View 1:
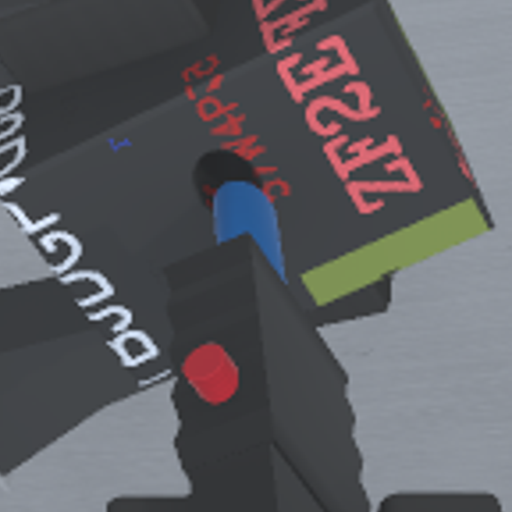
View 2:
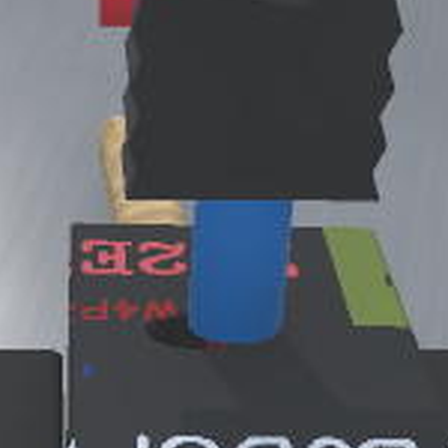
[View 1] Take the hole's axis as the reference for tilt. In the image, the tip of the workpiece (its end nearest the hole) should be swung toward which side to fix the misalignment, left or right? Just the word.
left
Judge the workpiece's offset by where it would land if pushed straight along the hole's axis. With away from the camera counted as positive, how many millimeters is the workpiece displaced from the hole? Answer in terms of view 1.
3 mm
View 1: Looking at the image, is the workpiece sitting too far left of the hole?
No
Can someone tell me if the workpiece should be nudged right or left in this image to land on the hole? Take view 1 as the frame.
It should be nudged left.
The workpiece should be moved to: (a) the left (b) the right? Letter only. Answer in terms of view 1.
a
